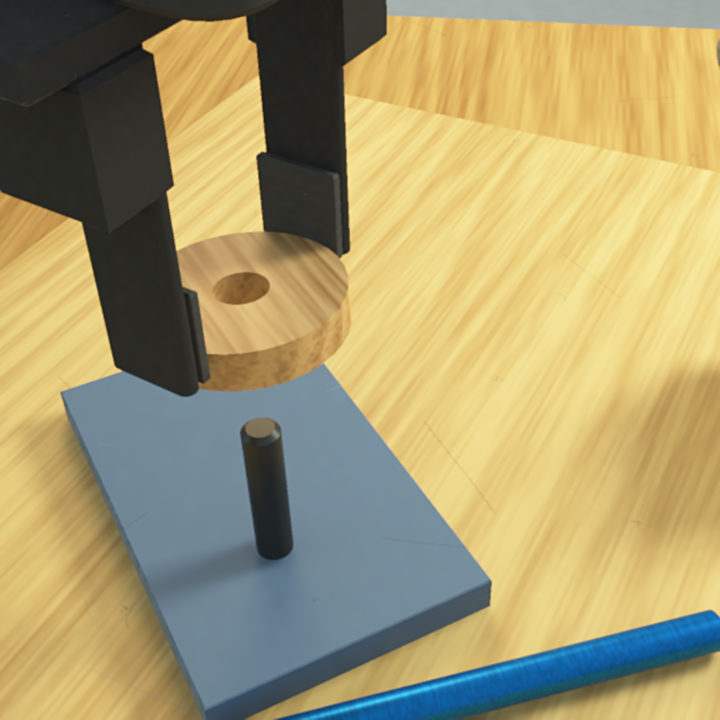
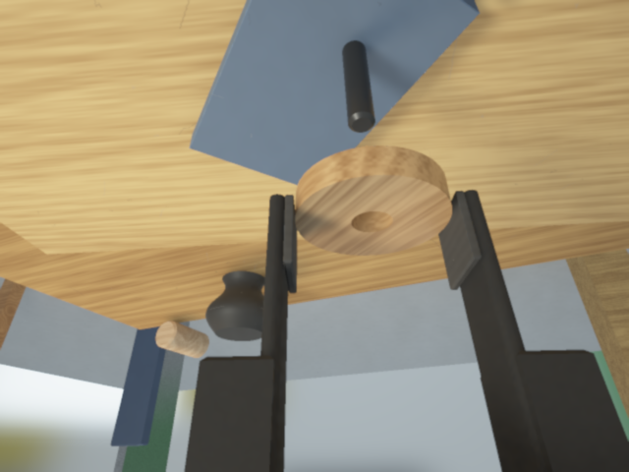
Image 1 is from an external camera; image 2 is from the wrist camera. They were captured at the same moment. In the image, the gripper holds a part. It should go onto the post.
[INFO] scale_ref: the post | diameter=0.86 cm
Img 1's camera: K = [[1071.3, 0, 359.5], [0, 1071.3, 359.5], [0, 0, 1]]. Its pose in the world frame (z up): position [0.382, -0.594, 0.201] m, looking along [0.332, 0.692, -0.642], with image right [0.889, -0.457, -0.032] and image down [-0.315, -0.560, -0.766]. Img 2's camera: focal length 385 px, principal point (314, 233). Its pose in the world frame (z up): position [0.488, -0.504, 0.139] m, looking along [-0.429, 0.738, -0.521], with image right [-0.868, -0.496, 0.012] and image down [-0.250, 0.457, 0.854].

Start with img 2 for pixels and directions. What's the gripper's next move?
Swing the part's back end 2.3° to the near side, pivoting on its leading end. Then push it straight on.
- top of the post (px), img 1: (260, 427)
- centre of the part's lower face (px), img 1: (246, 325)
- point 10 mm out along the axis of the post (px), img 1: (255, 391)
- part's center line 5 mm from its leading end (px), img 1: (243, 303)
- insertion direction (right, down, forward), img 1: [0.03, 0.77, 0.64]
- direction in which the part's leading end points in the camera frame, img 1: [0.06, 0.79, 0.62]
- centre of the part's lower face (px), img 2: (369, 195)
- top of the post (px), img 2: (361, 125)
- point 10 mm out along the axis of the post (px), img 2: (364, 149)
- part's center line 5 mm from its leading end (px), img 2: (370, 210)
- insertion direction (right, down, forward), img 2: [-0.01, -0.85, 0.52]
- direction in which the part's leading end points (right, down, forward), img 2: [0.00, -0.88, 0.48]
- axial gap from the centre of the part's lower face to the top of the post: 27 mm
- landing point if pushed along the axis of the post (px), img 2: (361, 125)
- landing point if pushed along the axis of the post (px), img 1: (259, 427)
